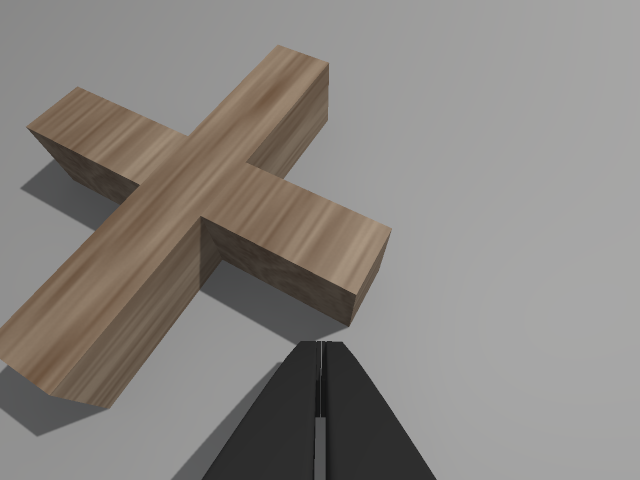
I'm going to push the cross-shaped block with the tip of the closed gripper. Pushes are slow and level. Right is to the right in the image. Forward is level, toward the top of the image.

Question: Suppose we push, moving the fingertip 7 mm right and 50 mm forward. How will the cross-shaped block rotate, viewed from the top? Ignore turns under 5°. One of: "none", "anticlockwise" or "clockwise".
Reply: anticlockwise

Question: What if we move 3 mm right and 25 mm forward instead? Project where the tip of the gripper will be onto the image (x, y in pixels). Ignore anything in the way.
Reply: (329, 288)

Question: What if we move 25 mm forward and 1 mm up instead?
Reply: (321, 289)

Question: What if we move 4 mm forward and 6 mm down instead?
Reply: (321, 348)

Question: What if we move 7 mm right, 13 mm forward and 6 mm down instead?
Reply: (338, 326)
